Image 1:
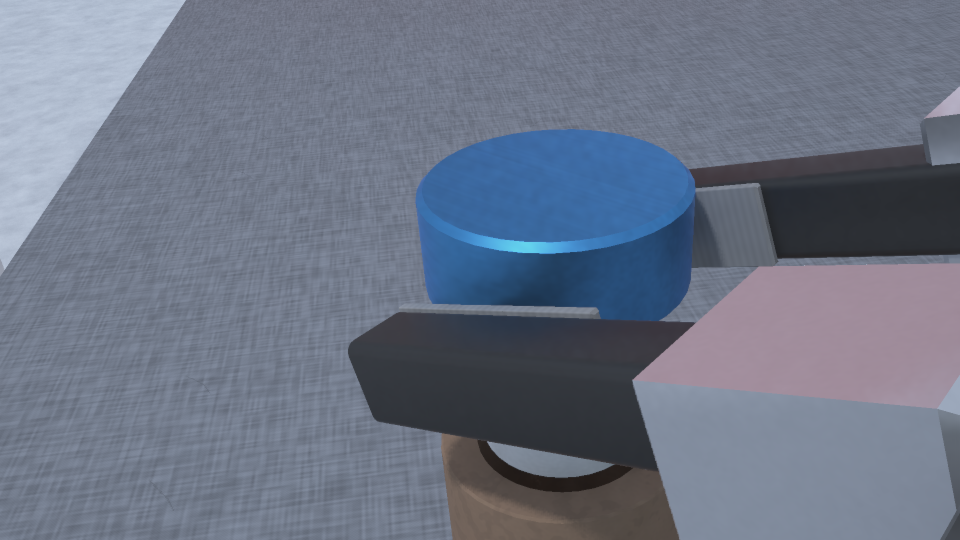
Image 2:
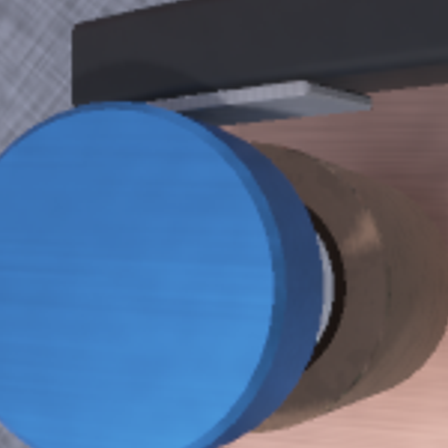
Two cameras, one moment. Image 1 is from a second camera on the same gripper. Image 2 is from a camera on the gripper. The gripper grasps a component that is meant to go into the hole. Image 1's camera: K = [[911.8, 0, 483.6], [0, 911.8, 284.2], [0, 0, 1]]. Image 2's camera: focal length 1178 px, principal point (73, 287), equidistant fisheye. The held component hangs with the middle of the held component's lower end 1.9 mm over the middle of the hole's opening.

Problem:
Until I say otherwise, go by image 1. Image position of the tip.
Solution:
(561, 422)

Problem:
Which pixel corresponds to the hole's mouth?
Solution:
(562, 431)

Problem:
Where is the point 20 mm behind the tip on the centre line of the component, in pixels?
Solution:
(558, 321)

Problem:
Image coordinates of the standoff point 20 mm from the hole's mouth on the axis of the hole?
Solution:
(558, 331)

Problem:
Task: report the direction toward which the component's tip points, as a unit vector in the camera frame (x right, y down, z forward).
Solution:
[0.07, 0.85, 0.52]

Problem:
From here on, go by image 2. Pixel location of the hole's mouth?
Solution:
(247, 287)

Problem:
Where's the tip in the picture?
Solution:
(242, 287)

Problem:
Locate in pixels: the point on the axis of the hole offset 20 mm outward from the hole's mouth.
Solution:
(194, 287)

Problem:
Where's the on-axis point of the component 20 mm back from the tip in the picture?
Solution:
(188, 287)

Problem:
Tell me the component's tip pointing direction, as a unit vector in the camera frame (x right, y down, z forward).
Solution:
[0.46, 0.00, 0.89]

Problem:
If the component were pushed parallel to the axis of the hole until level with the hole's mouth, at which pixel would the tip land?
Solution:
(247, 287)

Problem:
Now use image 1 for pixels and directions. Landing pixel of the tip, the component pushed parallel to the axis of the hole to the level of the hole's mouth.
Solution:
(562, 431)

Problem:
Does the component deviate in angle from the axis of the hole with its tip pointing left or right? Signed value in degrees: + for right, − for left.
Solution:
0
